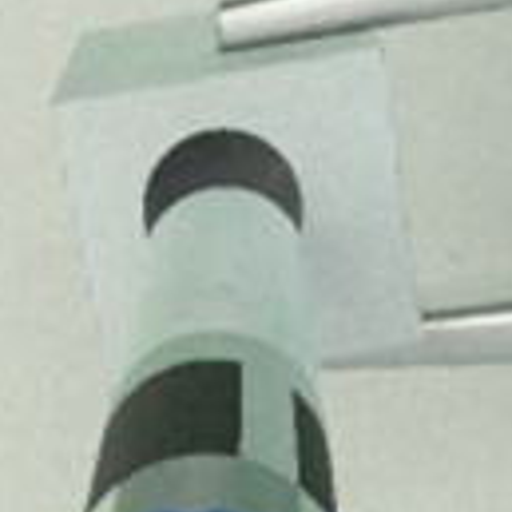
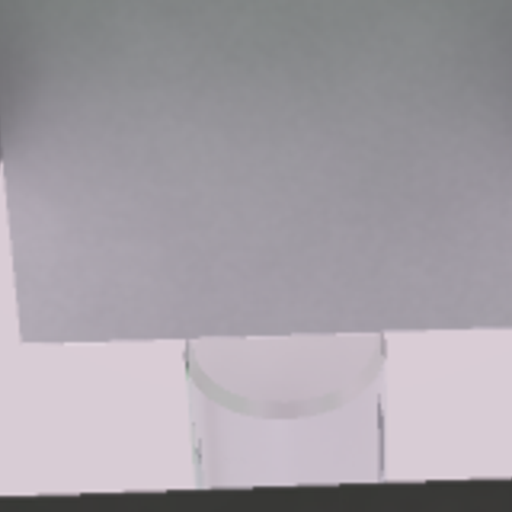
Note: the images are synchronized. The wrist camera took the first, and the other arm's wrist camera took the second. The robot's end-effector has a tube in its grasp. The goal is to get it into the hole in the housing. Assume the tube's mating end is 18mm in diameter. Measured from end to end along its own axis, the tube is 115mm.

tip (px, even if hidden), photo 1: (225, 267)
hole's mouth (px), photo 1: (222, 210)
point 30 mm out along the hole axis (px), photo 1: (231, 267)
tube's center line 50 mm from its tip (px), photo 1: (217, 411)
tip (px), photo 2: (284, 338)
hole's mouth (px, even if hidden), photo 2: (244, 182)
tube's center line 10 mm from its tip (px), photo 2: (288, 426)
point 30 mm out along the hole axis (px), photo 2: (255, 469)
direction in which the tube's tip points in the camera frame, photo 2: [-0.03, -0.93, -0.38]
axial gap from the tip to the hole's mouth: 16.3 mm
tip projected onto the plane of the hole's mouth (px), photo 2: (280, 177)
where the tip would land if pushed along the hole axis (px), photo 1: (221, 236)
